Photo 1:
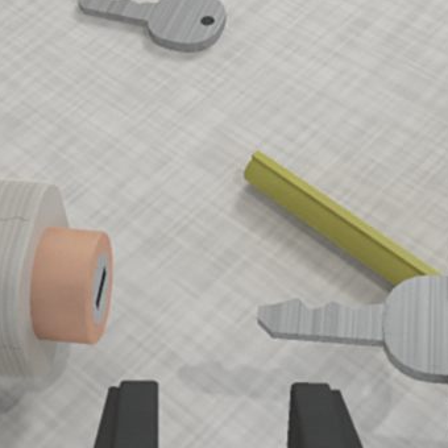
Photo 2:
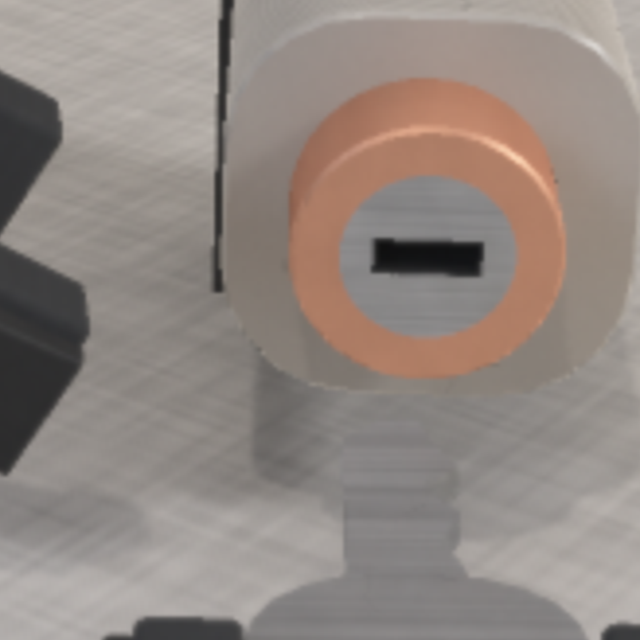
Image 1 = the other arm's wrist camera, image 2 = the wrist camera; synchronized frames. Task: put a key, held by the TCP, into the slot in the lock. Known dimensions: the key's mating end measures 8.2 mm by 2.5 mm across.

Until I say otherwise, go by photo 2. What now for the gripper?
Move the key 3.0 mm to the right and 0.6 mm away from the viewer. Then push it straight in.

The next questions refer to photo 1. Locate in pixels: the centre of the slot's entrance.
[100, 288]

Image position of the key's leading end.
[258, 314]

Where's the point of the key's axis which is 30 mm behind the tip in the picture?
[422, 327]

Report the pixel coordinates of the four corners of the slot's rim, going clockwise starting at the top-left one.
[104, 264], [106, 274], [97, 311], [95, 302]

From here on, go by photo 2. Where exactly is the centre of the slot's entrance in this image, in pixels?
[427, 257]

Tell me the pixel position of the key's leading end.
[400, 435]

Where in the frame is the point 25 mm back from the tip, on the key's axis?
[412, 614]

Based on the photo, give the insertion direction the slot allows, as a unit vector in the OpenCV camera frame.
[0.02, -0.44, 0.90]

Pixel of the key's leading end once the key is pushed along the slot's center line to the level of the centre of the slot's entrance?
[389, 254]

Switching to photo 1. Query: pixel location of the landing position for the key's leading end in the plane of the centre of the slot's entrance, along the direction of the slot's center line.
[97, 300]

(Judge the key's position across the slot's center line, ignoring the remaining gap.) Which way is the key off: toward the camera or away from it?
Toward the camera, 1.8 mm.
